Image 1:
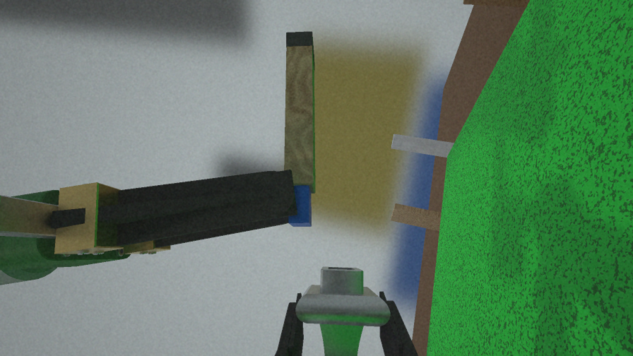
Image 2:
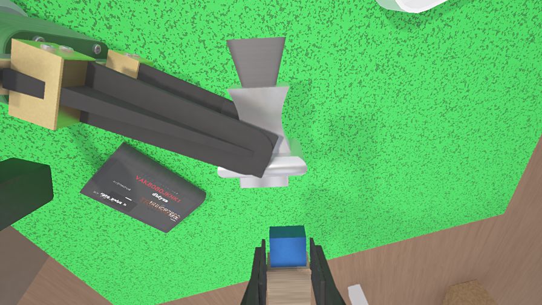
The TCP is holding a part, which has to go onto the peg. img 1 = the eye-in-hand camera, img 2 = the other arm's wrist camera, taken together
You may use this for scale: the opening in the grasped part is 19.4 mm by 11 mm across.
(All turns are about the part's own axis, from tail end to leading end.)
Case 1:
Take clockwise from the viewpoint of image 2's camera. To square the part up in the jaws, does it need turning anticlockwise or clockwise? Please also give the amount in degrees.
0°
